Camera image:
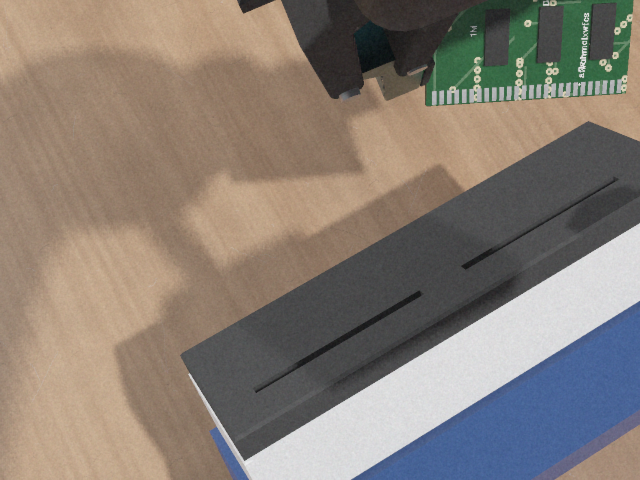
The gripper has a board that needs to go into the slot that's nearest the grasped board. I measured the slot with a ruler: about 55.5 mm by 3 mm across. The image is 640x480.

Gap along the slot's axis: 45 mm
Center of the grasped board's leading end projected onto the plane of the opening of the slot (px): [566, 238]
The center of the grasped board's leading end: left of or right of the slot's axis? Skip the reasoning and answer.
Right
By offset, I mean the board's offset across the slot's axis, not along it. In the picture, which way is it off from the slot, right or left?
right
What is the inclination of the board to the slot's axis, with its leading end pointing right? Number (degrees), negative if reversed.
-18
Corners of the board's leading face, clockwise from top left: [427, 105], [620, 92], [623, 94], [428, 106]
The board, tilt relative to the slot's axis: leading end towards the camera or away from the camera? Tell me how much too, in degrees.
Towards, 9°
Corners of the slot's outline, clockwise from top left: [460, 266], [613, 176], [619, 179], [465, 269]
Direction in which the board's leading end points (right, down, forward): [0.03, 0.92, 0.38]
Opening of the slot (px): [541, 222]
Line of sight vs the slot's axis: 59°
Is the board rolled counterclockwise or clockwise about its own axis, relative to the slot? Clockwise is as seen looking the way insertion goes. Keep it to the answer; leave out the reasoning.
Clockwise
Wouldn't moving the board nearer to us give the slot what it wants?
No
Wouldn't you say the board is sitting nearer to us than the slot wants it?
Yes
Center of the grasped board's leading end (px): [526, 99]
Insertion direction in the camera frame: [0.35, 0.81, 0.47]
